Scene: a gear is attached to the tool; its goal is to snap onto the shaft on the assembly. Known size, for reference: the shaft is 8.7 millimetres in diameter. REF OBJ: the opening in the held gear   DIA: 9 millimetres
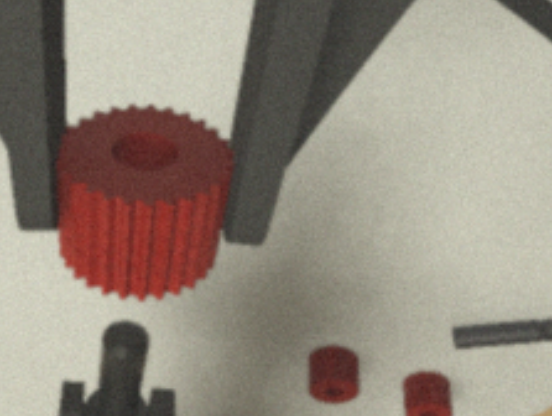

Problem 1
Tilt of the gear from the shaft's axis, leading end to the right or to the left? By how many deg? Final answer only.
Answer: Right, 3°

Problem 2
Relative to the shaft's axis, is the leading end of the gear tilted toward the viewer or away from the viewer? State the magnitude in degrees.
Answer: Toward, 5°

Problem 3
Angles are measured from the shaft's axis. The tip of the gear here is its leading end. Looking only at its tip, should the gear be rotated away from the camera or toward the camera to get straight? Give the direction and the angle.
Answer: Away from the camera, 5°

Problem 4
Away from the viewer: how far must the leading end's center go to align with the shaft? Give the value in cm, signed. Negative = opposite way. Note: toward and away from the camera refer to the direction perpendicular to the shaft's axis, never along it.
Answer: -0.15

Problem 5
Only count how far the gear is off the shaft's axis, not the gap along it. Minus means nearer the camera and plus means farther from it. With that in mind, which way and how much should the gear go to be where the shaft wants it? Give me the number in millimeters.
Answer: -1.5 mm
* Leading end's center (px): (138, 245)
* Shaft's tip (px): (126, 334)
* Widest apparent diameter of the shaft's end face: 32 px
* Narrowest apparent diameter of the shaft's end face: 26 px
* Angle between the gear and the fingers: 0°
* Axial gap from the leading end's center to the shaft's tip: 2.36 cm
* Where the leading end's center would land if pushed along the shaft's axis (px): (127, 328)
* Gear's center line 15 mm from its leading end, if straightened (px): (147, 178)
